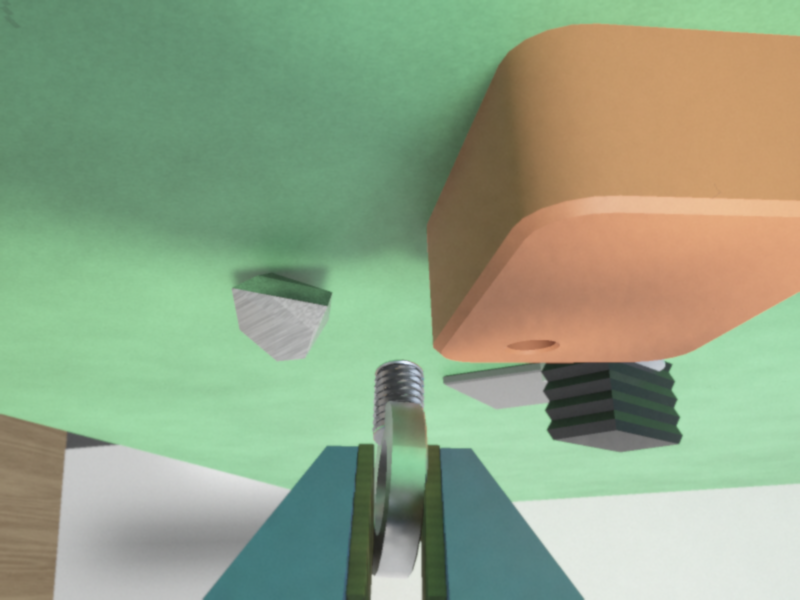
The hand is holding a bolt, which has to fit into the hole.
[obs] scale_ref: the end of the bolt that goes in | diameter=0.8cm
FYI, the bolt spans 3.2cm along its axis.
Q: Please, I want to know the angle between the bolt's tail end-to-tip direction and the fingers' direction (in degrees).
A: 23°
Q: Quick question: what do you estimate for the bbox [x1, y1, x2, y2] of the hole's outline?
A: [507, 340, 556, 353]
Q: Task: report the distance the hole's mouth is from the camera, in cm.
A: 15.7 cm
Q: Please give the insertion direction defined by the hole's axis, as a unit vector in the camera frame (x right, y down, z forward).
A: [-0.04, -0.95, 0.32]
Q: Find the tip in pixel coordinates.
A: (399, 372)
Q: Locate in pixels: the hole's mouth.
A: (531, 347)
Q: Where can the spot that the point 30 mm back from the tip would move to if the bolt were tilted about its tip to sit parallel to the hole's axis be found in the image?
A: (407, 570)
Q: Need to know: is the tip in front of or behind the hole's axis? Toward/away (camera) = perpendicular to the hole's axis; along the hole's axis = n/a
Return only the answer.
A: in front
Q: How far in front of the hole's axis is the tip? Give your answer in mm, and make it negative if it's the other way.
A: 15.9
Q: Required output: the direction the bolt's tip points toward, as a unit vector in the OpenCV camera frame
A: [0.01, -0.78, 0.63]
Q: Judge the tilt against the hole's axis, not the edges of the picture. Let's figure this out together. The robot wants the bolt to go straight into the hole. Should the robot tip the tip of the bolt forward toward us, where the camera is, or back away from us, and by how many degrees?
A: Forward toward us, 21 degrees.
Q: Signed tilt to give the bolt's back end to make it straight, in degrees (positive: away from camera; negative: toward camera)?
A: +21°
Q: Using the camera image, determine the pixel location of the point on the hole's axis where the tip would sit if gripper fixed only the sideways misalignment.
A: (535, 385)
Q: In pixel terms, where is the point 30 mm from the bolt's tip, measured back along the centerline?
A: (395, 554)
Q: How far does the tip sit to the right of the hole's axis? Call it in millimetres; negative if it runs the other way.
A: -22.3
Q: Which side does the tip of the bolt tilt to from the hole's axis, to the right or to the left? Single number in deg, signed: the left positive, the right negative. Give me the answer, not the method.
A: -1
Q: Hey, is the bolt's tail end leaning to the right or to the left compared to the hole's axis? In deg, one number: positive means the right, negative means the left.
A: -1
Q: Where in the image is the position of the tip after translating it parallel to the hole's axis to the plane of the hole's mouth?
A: (397, 330)
